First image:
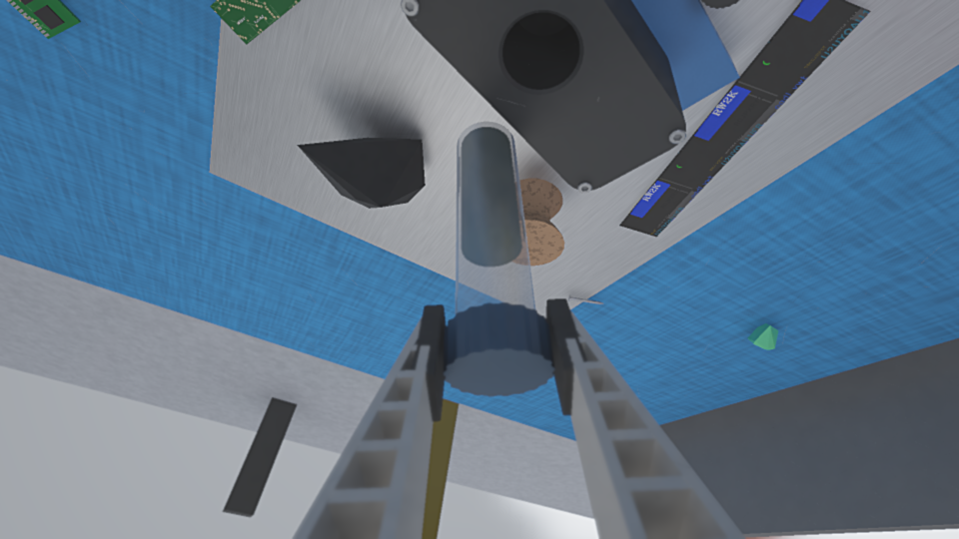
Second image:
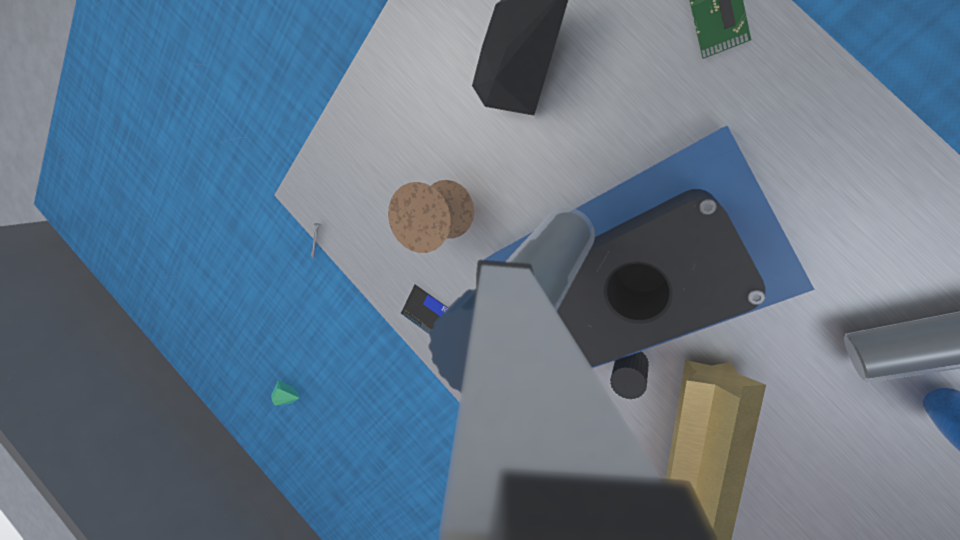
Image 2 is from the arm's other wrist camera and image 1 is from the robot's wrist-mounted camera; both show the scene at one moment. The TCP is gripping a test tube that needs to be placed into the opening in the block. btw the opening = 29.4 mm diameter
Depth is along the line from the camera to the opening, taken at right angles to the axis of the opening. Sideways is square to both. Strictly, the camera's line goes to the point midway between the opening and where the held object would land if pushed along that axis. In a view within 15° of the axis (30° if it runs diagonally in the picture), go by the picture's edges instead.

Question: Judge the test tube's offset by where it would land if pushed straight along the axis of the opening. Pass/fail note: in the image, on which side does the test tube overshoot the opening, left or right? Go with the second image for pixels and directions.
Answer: Left
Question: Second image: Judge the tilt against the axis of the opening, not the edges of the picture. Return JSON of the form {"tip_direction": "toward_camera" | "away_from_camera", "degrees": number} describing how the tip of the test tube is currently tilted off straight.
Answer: {"tip_direction": "toward_camera", "degrees": 9}
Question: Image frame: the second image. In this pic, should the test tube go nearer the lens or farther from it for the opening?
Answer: Farther
